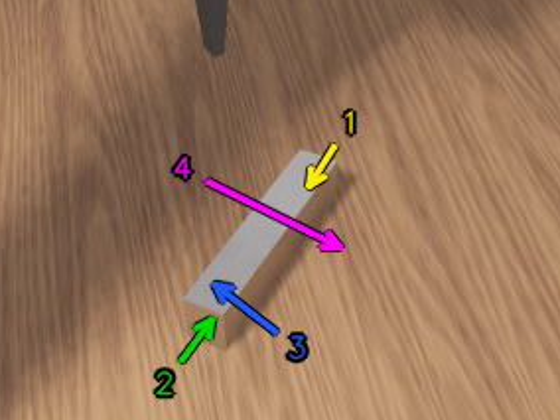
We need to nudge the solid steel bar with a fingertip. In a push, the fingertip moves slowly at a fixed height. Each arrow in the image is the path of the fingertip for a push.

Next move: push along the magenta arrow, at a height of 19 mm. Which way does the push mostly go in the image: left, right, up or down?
right

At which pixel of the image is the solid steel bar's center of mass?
[265, 244]

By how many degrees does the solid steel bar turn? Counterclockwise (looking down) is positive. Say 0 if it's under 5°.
-45
